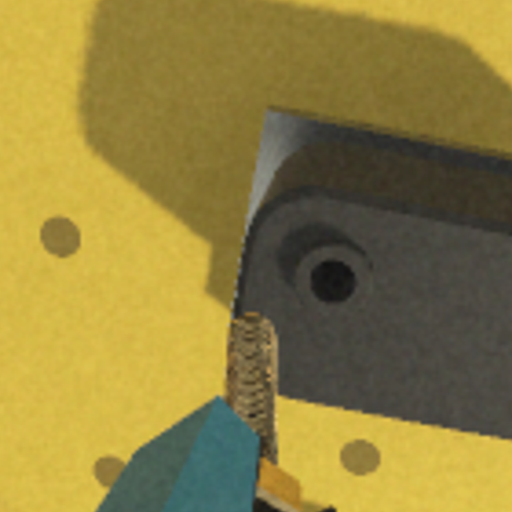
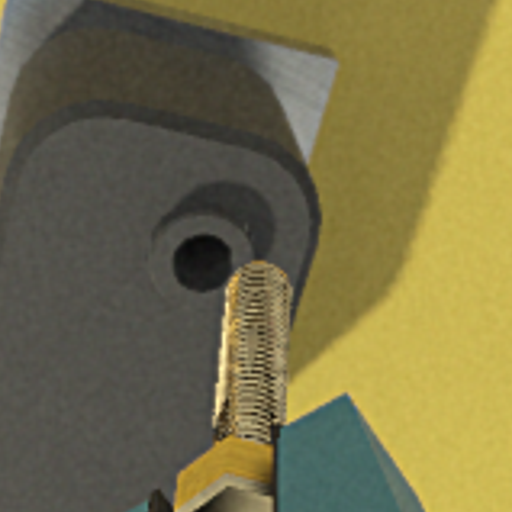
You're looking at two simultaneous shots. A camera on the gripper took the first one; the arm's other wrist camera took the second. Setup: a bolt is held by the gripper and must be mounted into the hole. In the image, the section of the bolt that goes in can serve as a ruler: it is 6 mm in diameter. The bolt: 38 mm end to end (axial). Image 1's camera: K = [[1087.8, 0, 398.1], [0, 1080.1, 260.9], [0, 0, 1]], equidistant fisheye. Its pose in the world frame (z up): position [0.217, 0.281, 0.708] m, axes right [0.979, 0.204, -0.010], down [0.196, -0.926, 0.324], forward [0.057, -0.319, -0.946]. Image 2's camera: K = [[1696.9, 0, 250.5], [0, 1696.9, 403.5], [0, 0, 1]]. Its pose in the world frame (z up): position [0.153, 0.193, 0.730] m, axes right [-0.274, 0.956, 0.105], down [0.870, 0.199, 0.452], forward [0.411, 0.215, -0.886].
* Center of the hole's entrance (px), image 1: [332, 281]
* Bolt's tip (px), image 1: [251, 333]
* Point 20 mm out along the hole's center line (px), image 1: [322, 334]
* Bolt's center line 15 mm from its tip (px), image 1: [250, 400]
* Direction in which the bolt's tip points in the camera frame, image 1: [-0.11, -0.45, 0.89]
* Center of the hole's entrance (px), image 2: [203, 263]
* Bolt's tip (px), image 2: [259, 288]
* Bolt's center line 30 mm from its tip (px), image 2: [246, 475]
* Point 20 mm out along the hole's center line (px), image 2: [219, 340]
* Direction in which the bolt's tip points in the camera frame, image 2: [0.04, -0.55, 0.84]
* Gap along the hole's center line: 26.3 mm
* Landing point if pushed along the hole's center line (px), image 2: [232, 192]
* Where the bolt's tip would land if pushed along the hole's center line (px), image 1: [275, 264]
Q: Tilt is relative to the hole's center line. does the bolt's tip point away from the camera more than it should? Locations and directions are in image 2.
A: no
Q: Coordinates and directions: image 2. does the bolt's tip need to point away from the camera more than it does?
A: yes
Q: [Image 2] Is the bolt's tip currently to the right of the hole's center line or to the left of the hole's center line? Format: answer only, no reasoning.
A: Right
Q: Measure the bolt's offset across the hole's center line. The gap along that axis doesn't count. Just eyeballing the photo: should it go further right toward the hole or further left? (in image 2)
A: It should go further left.
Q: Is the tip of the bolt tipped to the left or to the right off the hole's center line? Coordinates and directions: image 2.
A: Right
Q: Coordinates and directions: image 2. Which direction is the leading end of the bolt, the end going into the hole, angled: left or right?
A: right
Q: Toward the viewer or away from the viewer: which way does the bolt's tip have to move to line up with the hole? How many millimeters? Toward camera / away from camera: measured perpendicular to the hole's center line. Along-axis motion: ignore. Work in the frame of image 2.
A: Away, 7.1 mm
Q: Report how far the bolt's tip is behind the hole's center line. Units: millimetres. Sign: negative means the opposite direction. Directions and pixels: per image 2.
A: -7.1
